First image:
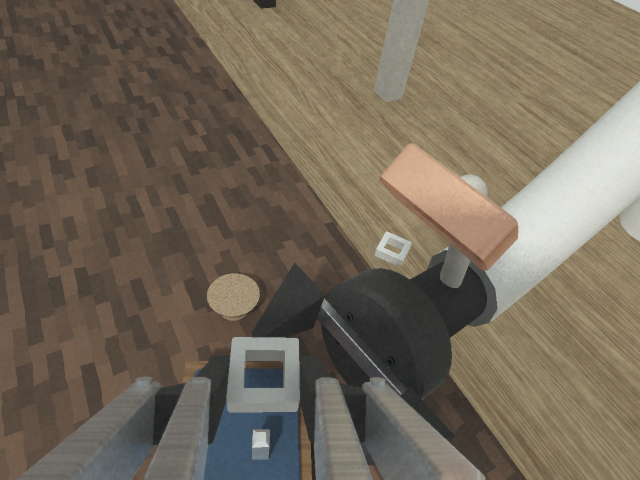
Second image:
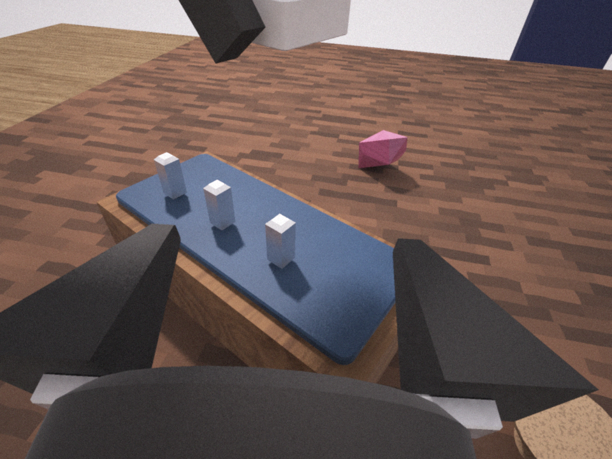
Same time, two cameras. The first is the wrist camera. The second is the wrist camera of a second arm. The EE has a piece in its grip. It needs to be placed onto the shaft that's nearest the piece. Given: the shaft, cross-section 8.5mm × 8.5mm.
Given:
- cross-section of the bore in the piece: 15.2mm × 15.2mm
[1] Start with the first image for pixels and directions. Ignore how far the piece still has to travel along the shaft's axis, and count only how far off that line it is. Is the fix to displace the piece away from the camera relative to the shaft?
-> No
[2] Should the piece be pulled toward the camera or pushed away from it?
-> pulled
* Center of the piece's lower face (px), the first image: (264, 379)
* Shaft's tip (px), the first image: (261, 437)
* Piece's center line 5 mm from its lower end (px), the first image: (264, 373)
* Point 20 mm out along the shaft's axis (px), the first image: (261, 422)
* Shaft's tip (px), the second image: (280, 219)
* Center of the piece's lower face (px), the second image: (279, 33)
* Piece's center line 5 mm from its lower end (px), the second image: (279, 10)
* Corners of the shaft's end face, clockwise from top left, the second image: (271, 220), (279, 214), (289, 219), (281, 225)
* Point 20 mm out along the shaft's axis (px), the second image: (279, 175)
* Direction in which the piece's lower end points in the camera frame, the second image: [-0.04, 0.75, 0.66]
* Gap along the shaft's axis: 63.9 mm
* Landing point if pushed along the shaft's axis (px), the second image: (282, 220)
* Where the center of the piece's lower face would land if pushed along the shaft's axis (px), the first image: (261, 435)
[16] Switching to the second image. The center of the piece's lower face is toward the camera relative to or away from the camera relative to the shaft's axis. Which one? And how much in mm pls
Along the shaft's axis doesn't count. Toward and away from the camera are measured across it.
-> Toward, 0.6 mm
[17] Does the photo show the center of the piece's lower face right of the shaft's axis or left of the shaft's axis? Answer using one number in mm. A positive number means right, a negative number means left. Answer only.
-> +0.6
